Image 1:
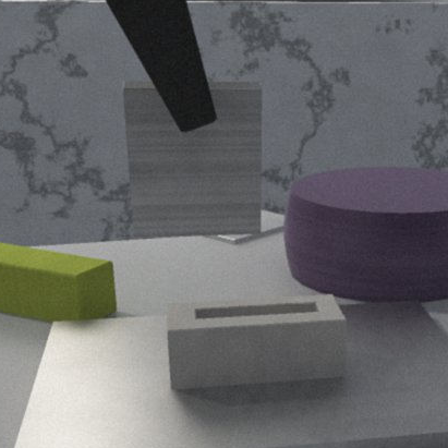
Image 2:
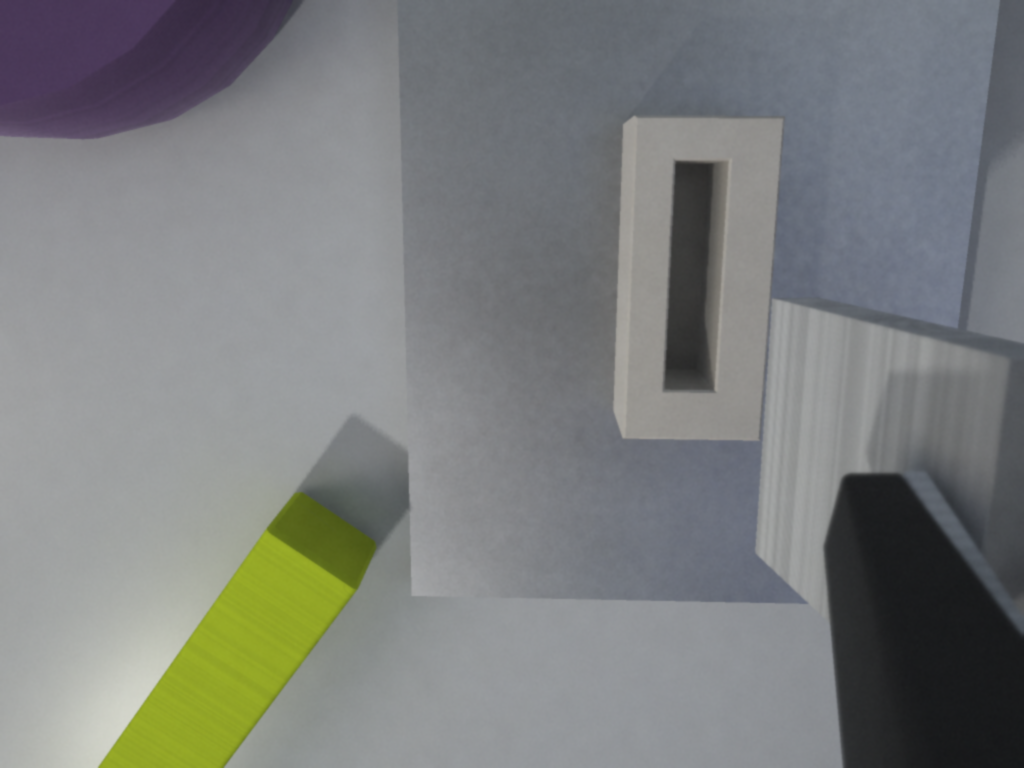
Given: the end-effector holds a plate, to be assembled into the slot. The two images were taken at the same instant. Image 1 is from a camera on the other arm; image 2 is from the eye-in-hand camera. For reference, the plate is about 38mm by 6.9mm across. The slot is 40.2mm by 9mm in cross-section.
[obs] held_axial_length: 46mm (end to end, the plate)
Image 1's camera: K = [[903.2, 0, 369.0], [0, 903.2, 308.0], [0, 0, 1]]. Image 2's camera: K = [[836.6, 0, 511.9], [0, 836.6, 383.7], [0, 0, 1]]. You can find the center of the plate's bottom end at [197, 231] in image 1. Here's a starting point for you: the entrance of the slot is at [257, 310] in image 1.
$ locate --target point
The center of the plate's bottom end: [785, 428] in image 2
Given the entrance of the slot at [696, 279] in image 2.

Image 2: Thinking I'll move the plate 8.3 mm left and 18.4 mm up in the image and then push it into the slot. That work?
No. Swing the plate's back end 11° left, pivoting on its leading end. Then make that move, and push it straight in.
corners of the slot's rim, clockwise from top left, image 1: [195, 308], [315, 301], [319, 311], [196, 318]
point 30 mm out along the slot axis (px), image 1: [255, 222]
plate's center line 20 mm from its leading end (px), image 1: [195, 170]
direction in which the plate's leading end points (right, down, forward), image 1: [-0.07, 0.86, 0.51]
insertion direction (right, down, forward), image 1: [-0.02, 0.94, 0.35]
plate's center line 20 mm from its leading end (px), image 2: [861, 472]
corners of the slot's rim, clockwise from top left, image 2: [675, 160], [729, 160], [714, 390], [664, 390]
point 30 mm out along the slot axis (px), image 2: [734, 301]
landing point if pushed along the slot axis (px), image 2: [737, 381]
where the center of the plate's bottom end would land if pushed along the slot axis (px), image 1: [202, 322]
